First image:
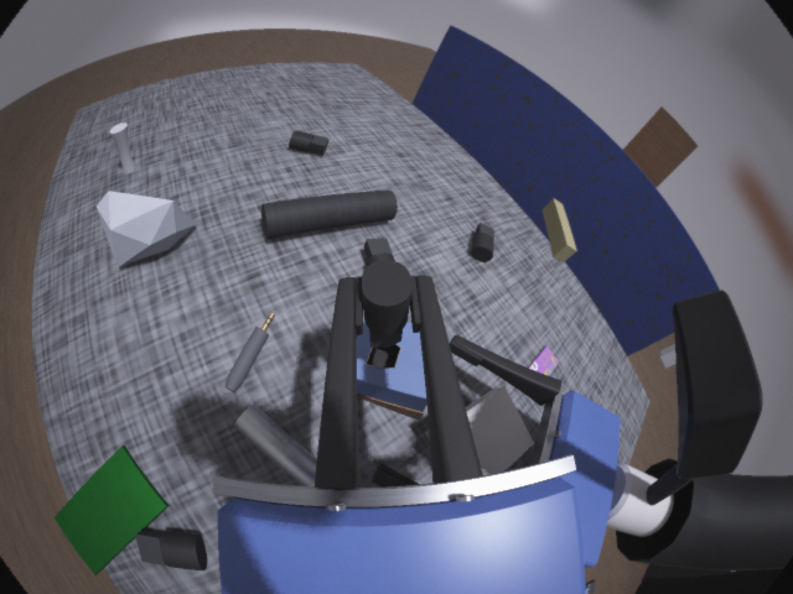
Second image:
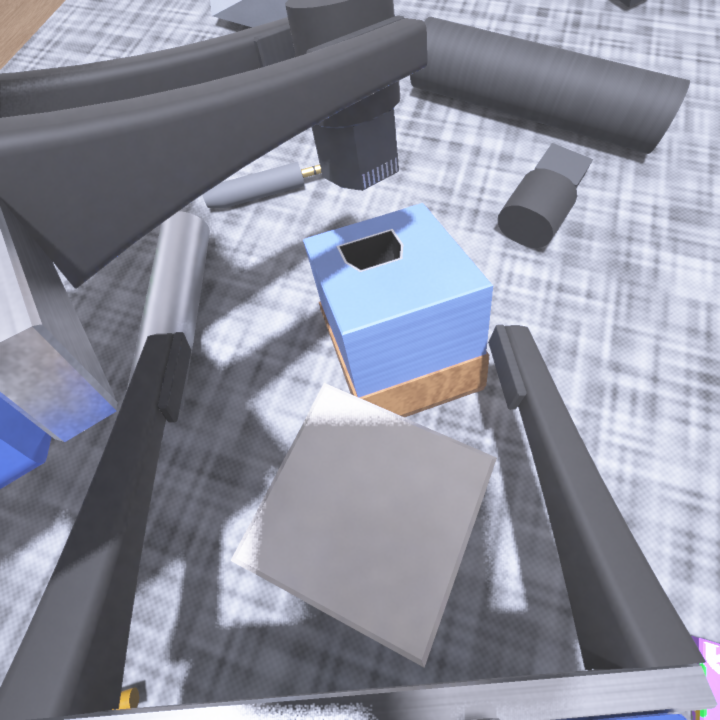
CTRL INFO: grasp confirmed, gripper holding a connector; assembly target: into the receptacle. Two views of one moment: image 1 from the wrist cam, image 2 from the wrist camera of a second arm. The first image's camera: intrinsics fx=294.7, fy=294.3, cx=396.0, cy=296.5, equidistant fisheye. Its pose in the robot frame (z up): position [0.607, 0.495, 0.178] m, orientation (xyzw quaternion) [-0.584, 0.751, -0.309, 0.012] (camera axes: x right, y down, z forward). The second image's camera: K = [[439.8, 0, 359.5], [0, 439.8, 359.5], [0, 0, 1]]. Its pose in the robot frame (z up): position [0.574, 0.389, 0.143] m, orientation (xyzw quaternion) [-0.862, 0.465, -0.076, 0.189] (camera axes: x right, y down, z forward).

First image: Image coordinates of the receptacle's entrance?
x=384, y=353
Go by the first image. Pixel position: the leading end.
x=385, y=331
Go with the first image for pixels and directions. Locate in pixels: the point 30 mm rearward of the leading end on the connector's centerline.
x=386, y=292
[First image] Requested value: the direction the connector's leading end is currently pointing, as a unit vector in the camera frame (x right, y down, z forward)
[-0.04, 0.59, 0.81]
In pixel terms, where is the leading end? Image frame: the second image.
x=364, y=173
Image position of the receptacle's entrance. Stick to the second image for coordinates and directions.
x=372, y=251
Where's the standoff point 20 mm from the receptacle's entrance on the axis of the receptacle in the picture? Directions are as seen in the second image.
x=363, y=187
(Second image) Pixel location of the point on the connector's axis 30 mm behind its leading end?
x=343, y=32
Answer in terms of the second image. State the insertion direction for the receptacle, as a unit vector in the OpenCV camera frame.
[0.15, 0.65, 0.75]
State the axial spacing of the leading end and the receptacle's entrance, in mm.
23.7 mm
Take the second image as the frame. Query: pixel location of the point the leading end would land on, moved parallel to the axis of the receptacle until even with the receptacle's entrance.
x=375, y=250
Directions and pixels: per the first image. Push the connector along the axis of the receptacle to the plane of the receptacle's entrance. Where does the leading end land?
x=385, y=352
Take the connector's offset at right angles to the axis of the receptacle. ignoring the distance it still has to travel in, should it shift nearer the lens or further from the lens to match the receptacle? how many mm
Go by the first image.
nearer the lens, 0.7 mm
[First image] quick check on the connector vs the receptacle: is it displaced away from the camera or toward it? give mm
away from the camera, 0.7 mm
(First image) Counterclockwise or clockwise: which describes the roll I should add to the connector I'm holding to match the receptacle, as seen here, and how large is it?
Clockwise, 20°.
